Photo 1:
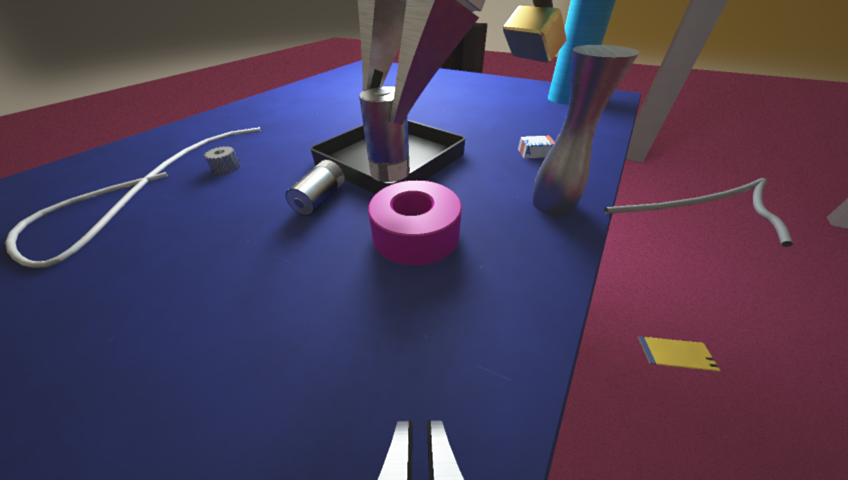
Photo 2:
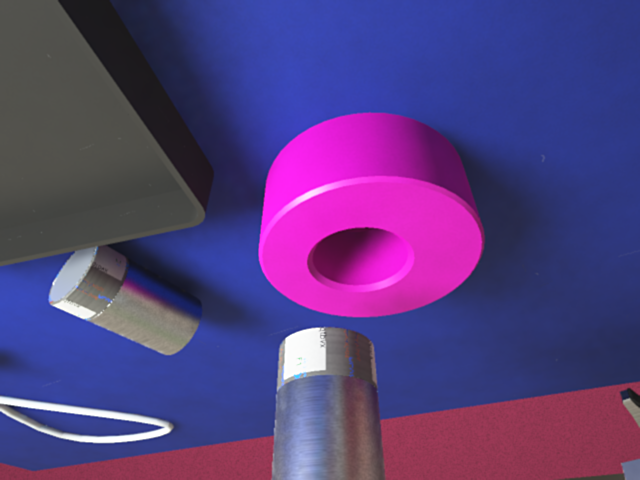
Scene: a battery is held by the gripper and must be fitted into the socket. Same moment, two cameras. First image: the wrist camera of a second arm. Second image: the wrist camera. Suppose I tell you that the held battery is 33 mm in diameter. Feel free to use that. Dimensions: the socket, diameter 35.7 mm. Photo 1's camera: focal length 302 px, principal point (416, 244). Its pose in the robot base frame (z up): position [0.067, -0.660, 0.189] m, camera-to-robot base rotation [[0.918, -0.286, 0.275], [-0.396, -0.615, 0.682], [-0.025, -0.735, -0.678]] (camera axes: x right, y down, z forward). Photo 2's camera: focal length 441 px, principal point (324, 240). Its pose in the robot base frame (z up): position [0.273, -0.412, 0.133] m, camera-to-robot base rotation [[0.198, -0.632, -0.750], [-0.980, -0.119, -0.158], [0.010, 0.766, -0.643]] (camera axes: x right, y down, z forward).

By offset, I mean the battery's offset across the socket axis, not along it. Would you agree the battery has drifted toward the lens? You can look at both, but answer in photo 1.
No
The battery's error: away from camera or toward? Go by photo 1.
Away from the camera.
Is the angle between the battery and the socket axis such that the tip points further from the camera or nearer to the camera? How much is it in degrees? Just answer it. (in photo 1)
0°
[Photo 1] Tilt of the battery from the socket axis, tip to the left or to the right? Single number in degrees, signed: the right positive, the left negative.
0
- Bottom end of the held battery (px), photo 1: (390, 171)
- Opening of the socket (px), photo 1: (412, 202)
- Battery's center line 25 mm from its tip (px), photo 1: (387, 143)
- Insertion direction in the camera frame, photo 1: [0.03, 0.73, 0.68]
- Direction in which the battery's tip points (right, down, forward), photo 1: [0.03, 0.73, 0.68]
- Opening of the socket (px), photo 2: (360, 262)
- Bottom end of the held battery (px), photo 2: (326, 349)
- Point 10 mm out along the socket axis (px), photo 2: (362, 285)
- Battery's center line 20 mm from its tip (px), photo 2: (327, 406)
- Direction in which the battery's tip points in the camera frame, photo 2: [-0.01, -0.77, 0.64]
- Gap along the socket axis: 0.0288 m
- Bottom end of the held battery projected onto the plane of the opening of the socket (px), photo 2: (325, 281)
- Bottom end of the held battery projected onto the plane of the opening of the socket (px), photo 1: (392, 200)
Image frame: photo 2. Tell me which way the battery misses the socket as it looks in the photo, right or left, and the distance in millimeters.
Left, 13.6 millimeters
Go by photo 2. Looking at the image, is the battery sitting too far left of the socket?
Yes
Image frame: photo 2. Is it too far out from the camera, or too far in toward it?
Too far out from the camera, 11.5 mm.
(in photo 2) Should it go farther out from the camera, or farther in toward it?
Farther in toward the camera, 11.5 mm.
